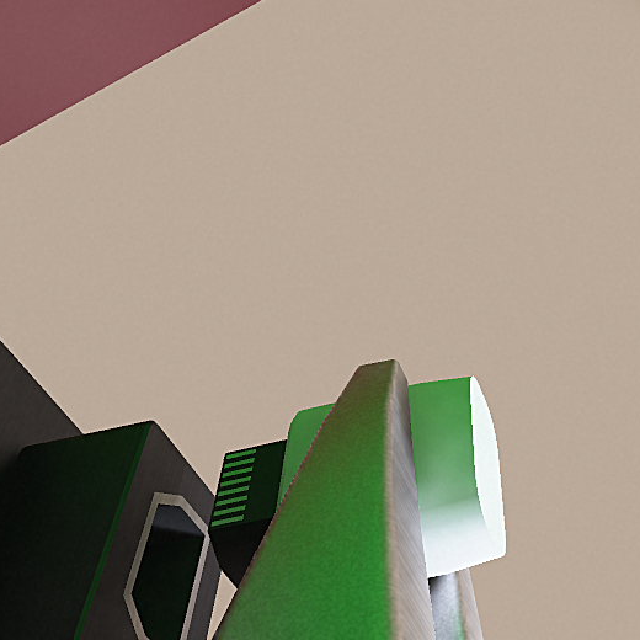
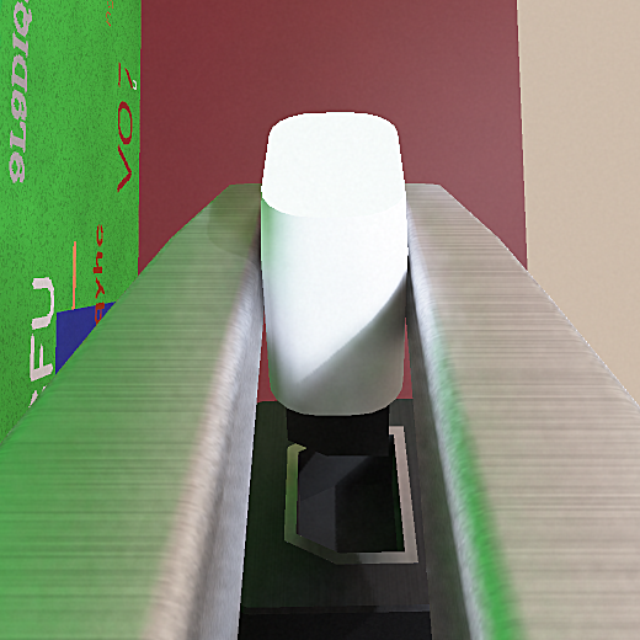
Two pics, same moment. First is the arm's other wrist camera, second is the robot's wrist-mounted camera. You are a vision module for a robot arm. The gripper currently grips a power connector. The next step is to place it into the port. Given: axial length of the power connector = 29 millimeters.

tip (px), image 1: (234, 515)
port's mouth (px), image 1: (168, 571)
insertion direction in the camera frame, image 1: [-0.96, 0.23, 0.15]
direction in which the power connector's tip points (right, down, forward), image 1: [-0.96, 0.25, 0.13]
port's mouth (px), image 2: (348, 490)
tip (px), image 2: (337, 406)
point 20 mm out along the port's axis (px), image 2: (348, 343)
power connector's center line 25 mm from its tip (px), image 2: (333, 197)
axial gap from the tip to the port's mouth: 7.2 mm
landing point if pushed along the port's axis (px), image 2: (337, 454)
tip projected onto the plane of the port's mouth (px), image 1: (175, 527)
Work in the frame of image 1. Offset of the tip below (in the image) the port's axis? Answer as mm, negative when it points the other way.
-4.4
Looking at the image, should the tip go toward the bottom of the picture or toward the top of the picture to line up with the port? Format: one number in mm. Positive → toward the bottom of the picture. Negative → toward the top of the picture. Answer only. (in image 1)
4.4
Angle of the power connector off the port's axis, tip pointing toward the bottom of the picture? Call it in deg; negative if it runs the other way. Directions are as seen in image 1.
1
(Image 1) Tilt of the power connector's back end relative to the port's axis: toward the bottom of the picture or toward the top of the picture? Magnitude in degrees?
up, 1°
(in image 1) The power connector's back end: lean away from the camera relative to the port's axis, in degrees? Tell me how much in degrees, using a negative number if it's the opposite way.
0
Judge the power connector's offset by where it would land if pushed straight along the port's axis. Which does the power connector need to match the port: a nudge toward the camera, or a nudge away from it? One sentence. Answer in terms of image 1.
It needs a nudge toward the camera.
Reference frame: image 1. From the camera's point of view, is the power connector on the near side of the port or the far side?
The far side.
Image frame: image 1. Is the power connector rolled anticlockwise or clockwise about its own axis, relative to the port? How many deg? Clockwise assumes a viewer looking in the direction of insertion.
clockwise, 1°
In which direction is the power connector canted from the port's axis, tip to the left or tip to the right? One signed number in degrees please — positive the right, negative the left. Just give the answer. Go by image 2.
0
